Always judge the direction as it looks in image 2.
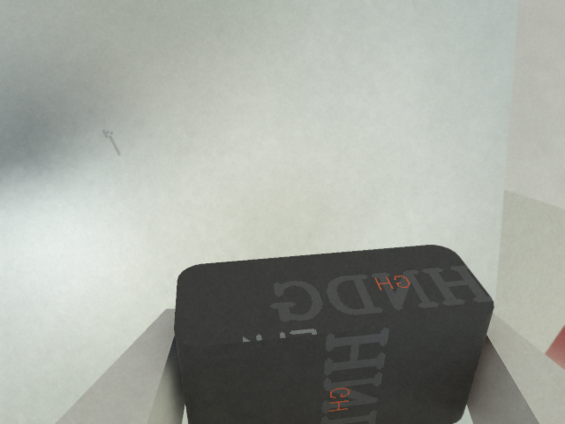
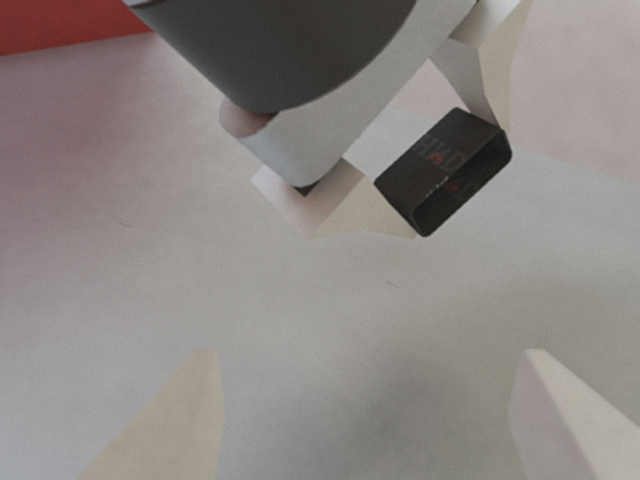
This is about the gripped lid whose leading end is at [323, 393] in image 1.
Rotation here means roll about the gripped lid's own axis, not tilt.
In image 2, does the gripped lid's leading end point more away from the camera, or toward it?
toward

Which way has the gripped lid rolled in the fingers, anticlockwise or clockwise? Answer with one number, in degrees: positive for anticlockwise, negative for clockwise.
-8
